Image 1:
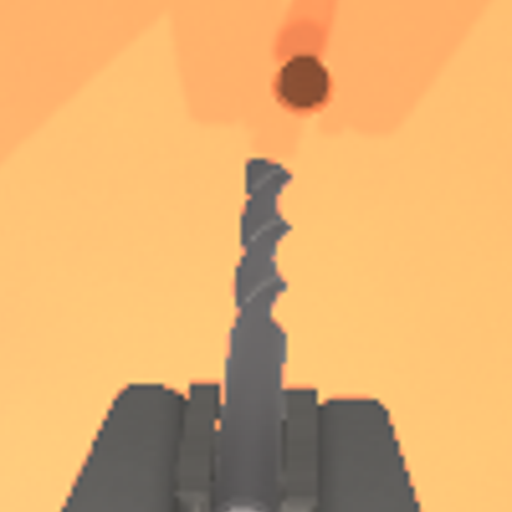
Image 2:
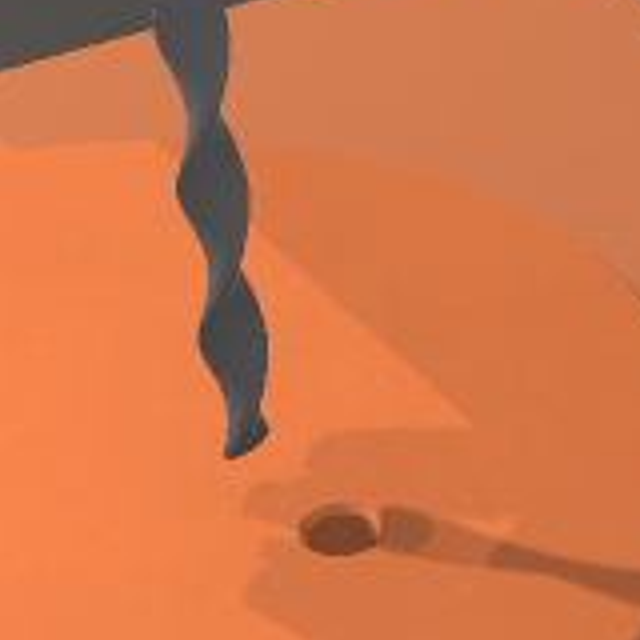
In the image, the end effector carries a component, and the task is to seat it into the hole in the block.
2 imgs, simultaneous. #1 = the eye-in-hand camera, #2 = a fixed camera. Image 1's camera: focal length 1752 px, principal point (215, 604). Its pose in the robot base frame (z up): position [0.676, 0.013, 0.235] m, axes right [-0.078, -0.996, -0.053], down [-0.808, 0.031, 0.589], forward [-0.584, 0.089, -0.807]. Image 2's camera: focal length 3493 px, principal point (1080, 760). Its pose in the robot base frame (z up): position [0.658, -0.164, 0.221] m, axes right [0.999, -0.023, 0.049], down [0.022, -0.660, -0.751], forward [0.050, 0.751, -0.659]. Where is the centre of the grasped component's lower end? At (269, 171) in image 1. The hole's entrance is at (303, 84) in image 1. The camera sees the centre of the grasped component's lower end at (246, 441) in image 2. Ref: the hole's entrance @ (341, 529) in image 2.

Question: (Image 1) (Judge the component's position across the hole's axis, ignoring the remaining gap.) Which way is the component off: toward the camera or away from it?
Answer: Away from the camera, 6.6 mm.

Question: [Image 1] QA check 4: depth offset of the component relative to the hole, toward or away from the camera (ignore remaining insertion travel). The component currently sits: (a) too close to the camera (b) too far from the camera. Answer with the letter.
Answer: b

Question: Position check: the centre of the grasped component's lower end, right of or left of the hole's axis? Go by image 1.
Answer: left

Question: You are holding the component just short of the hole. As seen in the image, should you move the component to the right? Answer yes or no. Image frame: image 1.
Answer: Yes
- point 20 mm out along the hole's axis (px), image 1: (300, 170)
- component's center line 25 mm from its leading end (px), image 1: (260, 294)
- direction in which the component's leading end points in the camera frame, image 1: [0.05, -0.59, 0.81]
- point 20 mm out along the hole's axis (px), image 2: (312, 270)
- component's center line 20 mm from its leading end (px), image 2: (210, 176)
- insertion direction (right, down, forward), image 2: [-0.05, 0.75, 0.66]
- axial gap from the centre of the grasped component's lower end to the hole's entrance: 4.4 mm
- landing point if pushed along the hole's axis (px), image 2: (253, 495)
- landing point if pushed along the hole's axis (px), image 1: (270, 152)
